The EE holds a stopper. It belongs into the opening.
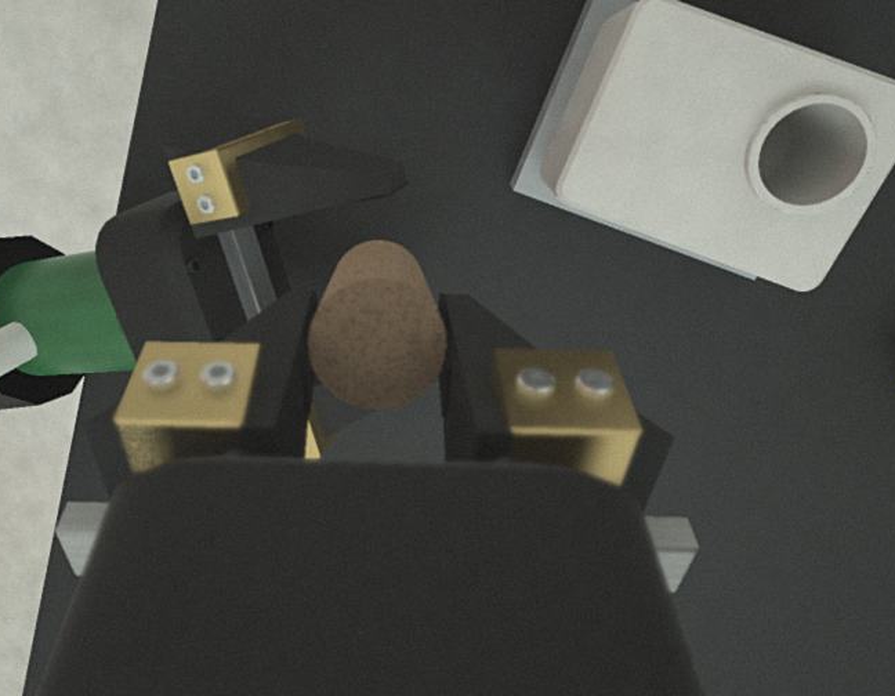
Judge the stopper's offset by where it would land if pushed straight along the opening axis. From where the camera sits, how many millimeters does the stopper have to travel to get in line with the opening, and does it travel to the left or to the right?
104 mm, to the right
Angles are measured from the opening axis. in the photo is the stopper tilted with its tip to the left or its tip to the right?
left
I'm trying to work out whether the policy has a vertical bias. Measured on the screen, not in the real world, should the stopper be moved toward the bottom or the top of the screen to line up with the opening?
Top
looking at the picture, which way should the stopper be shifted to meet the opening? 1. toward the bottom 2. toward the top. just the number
2
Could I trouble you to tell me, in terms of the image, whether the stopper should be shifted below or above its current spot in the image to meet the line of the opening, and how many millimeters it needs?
Above, 29 mm
